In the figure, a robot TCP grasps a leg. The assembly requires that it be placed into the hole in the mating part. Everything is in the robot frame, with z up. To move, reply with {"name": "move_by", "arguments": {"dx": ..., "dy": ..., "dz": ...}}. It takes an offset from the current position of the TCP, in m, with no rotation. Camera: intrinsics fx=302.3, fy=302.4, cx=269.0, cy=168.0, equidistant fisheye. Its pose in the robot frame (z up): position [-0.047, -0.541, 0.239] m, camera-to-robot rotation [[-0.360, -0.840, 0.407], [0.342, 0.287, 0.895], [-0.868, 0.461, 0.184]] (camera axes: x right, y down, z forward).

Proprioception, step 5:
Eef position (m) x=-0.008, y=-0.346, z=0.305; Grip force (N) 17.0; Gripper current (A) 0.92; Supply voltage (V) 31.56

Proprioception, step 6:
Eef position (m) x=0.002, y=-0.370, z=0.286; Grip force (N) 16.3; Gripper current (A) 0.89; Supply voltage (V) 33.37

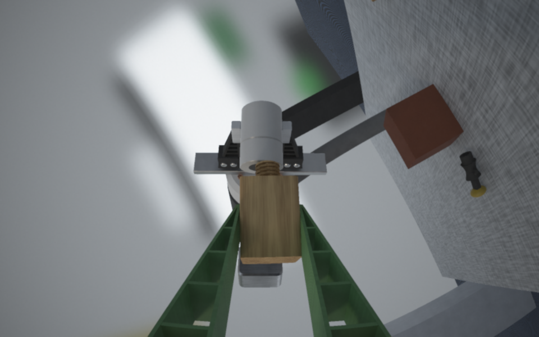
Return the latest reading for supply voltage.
33.37 V

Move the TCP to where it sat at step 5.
{"name": "move_by", "arguments": {"dx": -0.010, "dy": 0.024, "dz": 0.019}}
